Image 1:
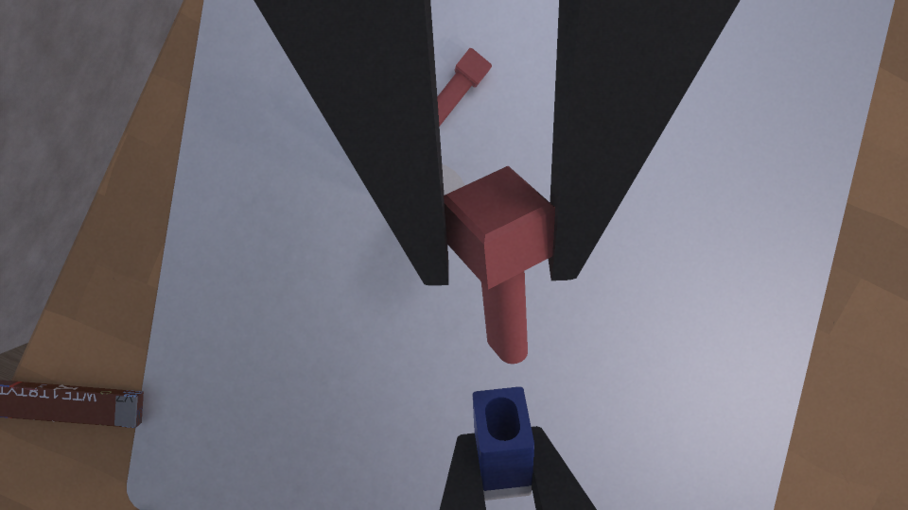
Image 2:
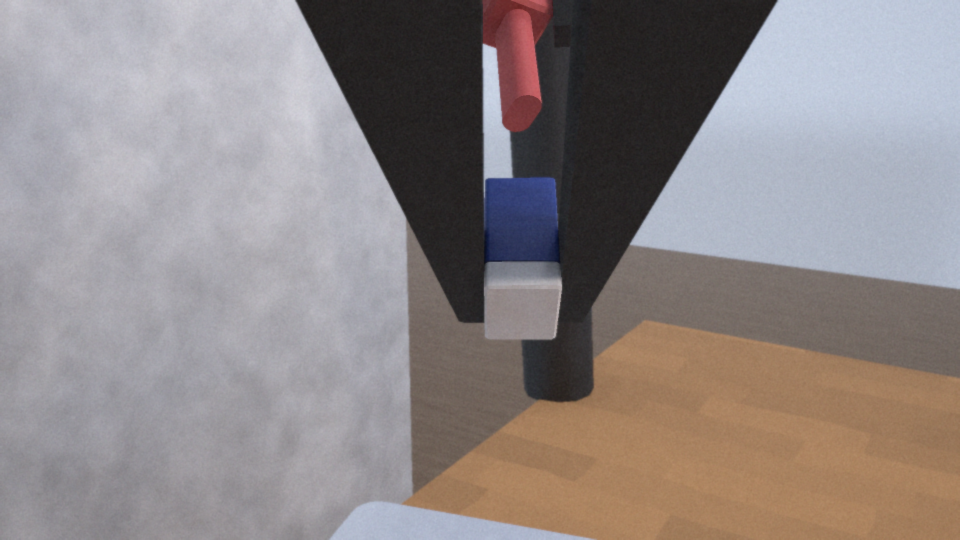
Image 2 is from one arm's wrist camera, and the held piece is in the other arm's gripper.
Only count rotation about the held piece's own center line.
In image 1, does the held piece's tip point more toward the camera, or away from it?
away
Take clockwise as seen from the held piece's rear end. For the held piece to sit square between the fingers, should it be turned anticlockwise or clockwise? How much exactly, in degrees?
clockwise, 30.3°
